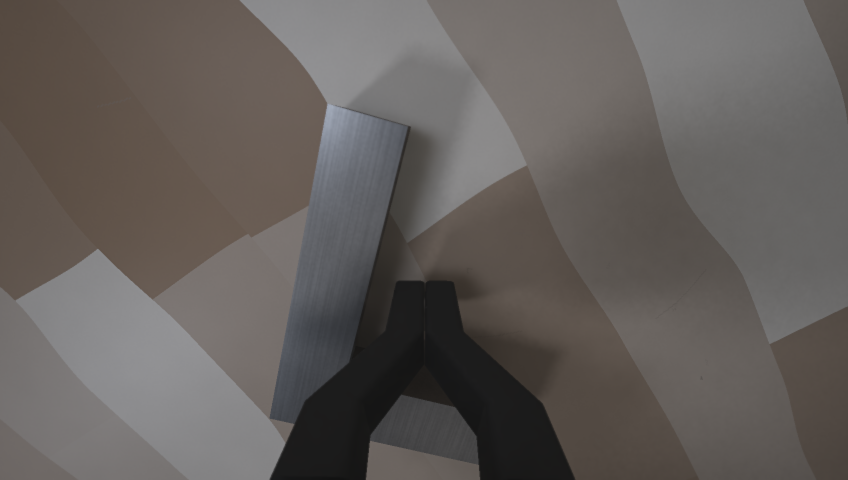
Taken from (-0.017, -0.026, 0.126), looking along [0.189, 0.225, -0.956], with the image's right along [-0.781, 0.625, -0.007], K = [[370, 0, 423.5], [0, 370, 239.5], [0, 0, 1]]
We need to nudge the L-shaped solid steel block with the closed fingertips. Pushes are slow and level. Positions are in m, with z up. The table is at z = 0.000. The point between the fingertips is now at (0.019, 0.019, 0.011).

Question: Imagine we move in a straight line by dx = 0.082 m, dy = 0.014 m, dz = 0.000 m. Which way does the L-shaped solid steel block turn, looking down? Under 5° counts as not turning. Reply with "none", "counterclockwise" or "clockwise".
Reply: clockwise
